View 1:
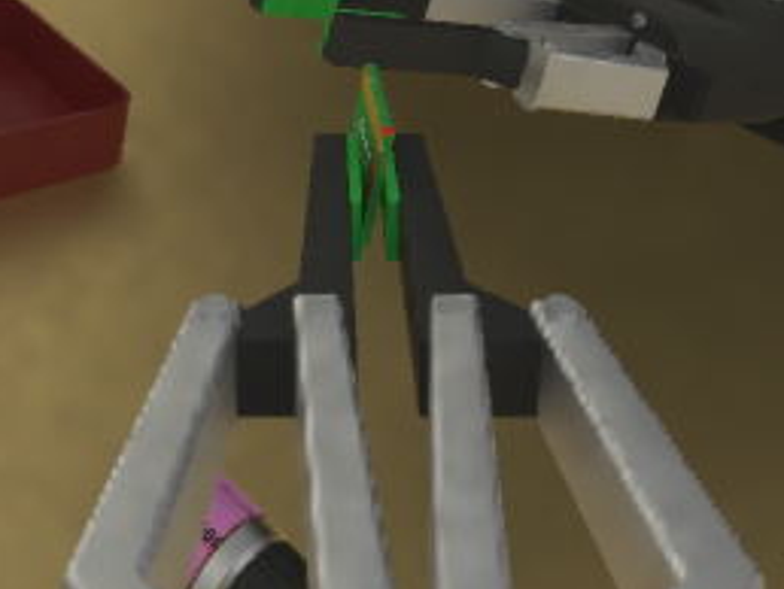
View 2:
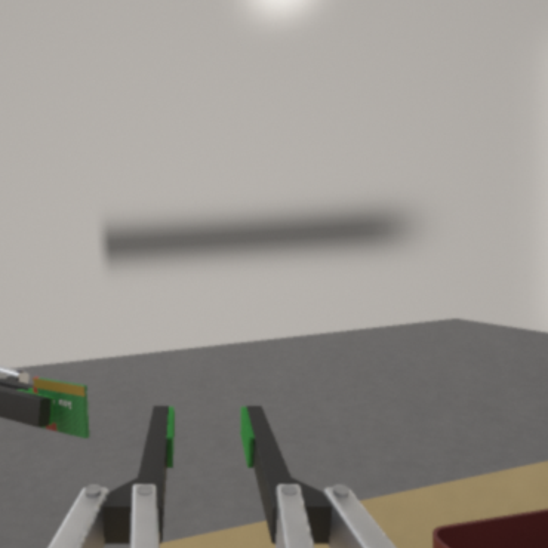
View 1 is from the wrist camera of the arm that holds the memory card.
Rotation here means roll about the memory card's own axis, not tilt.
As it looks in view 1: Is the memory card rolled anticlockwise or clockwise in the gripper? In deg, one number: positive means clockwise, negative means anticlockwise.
11

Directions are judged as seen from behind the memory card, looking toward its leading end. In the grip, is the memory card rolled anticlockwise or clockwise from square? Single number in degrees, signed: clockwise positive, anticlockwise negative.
11

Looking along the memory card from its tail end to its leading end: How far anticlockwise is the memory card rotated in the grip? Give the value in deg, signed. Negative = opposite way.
-11
